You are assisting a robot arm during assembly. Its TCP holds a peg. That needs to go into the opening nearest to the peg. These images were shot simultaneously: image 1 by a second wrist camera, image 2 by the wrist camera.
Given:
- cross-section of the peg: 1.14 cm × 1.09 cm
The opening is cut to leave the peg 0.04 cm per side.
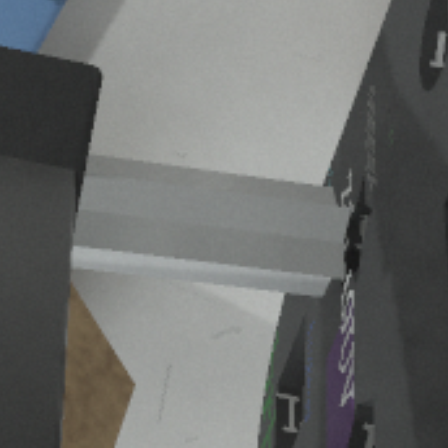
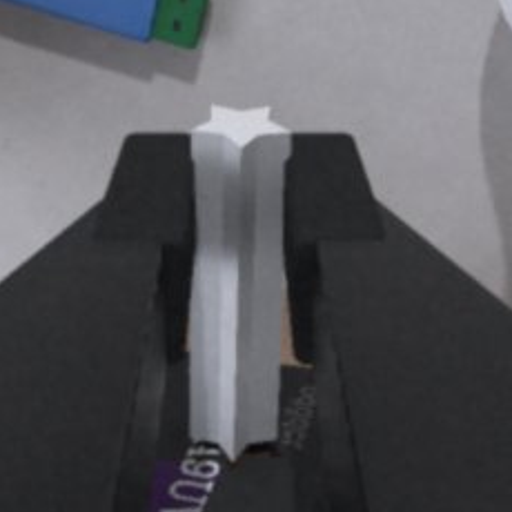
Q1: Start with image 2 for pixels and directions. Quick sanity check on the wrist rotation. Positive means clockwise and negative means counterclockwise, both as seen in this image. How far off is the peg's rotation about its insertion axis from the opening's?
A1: -14°

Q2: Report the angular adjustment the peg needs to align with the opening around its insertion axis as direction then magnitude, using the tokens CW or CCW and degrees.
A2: CW 14

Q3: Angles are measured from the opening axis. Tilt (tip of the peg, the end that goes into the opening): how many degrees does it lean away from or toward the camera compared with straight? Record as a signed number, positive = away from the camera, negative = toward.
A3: 9°

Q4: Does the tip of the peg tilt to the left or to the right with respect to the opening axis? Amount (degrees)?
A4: Left, 1 deg

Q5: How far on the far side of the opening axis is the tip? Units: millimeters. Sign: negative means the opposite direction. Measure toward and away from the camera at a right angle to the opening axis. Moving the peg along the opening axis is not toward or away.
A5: 0

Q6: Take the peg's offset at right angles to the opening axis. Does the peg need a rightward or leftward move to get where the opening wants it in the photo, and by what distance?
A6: Rightward, 1 mm

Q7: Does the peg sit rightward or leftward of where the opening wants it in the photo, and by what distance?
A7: Leftward, 1 mm

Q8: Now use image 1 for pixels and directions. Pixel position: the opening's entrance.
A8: [356, 234]

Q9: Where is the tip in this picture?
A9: [333, 241]

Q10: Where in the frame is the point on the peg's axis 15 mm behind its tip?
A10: [199, 224]

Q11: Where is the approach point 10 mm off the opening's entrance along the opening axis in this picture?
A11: [266, 215]

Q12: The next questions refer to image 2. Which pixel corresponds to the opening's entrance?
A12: [242, 441]

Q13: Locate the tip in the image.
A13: [233, 428]

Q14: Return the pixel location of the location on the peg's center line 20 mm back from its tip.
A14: [236, 305]

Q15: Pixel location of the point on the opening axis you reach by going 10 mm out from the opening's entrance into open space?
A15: [242, 374]

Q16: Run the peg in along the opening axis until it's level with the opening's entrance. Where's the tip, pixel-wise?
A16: [233, 443]

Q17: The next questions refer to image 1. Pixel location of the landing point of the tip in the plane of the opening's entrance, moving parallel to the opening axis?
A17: [353, 246]
